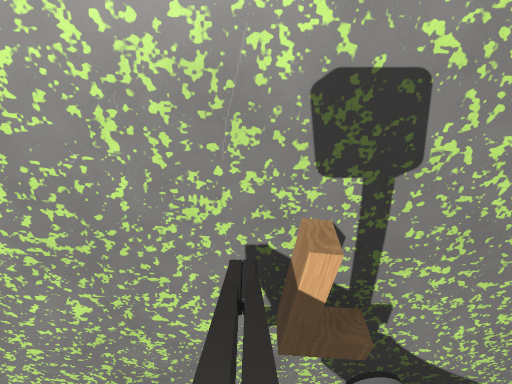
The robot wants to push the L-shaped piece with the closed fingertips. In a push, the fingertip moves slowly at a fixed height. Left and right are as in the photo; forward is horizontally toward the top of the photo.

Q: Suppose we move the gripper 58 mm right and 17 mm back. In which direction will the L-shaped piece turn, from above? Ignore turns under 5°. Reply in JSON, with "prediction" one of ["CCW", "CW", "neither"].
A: {"prediction": "CW"}

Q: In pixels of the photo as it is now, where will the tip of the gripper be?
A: (345, 288)

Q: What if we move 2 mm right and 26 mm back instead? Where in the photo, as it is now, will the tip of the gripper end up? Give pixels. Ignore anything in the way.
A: (247, 297)

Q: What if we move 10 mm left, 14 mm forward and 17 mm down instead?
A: (225, 226)
